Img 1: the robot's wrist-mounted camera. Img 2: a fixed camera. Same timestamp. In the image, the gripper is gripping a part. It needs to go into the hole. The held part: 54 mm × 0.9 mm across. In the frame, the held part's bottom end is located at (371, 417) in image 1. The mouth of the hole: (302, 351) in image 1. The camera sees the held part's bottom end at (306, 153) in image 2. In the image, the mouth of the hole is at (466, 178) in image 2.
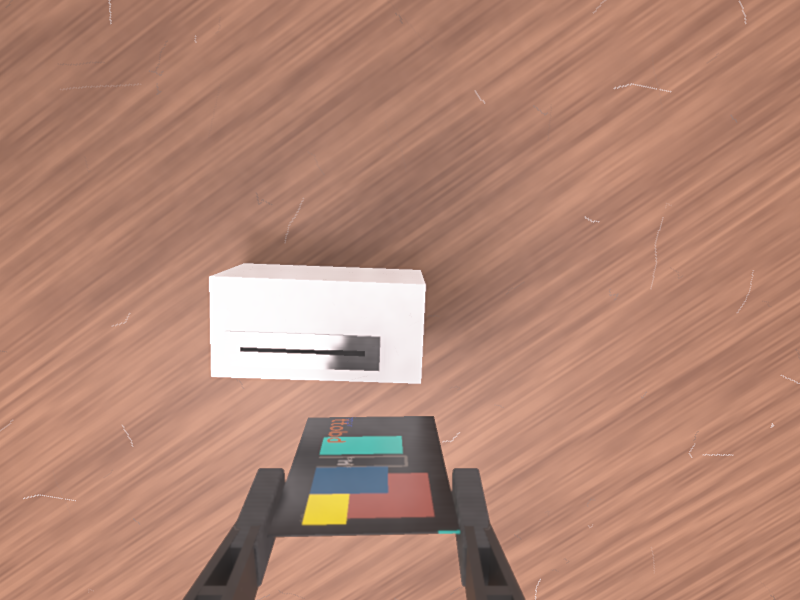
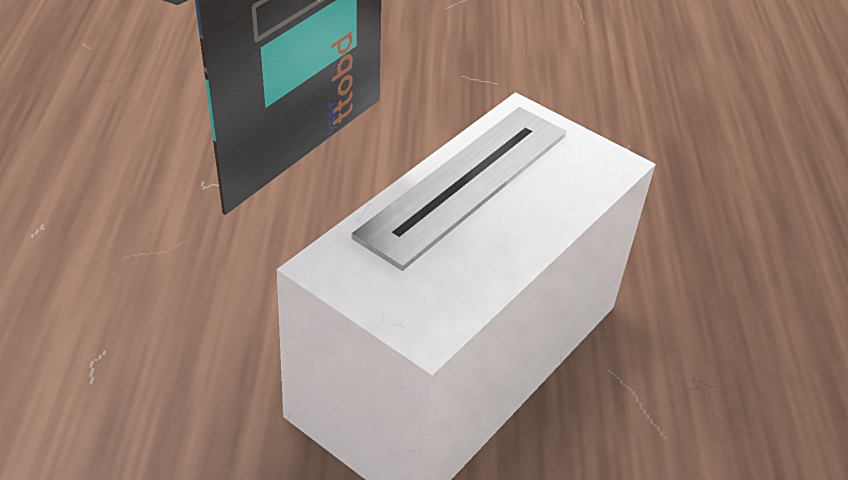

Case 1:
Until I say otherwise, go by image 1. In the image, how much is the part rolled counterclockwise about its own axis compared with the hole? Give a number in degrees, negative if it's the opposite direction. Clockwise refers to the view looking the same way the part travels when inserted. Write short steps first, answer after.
Across its tip, its midline runs from (311, 418) to (430, 416)
Matched to the hole, that would run from (311, 416) to (430, 418)
So it's rolled about 2° counterclockwise
=> 2
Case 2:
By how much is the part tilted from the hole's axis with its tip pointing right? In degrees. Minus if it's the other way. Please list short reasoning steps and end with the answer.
Tip at (371, 417)
50 mm back along its center line: (368, 473)
If it were straight, that would be at (364, 471)
The difference has a component of 3.9 px right
At about 2.91 px/mm, that's 3.9 / 2.91 = 1.3 mm
Its tail end leans asin(1.3 / 50) = 1° that way, so its tip points left
=> -1
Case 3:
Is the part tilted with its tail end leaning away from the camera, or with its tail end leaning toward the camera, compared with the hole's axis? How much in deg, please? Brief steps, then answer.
Tip at (371, 417)
50 mm back along its center line: (368, 473)
If it were straight, that would be at (364, 471)
The difference has a component of 0.3 px away from the camera
At about 2.74 px/mm, that's 0.3 / 2.74 = 0.1 mm
Its tail end leans asin(0.1 / 50) = 0° that way
=> 0°
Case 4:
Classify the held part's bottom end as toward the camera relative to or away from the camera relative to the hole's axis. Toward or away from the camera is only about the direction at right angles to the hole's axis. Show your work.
Image 1: tip at (371, 417), hole at (302, 351)
Image 2: tip at (306, 153), hole at (466, 178)
Let g be the gap along the axis, d the offset away from image 1's camera, and s the offset to the right in image 1
s ≈ 37.8 mm
In image 1 it looks 8.2 mm out along the axis: 0.3 g + 0.92 d - 0.23 s = 8.2
In image 2 it looks 1.1 mm out along the axis: 0.76 g + 0.49 d - 0.42 s = 1.1
Solving: g = 13.3 mm, d = 14.0 mm
=> away
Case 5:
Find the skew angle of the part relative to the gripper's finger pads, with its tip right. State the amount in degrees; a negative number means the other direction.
-2
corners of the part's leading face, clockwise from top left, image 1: (311, 417), (430, 415), (430, 417), (311, 419)
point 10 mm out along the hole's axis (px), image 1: (298, 357)
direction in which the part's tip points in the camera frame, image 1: [-0.04, -0.18, 0.98]
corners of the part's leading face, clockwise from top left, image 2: (227, 210), (373, 101), (376, 103), (230, 212)
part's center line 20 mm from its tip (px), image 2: (302, 83)
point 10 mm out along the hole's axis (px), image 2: (470, 147)
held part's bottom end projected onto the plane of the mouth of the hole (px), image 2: (306, 195)
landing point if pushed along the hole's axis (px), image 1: (372, 406)
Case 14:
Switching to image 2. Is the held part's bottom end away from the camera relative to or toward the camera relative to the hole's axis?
toward
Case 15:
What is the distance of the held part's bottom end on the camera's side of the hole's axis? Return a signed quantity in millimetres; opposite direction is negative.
9.9
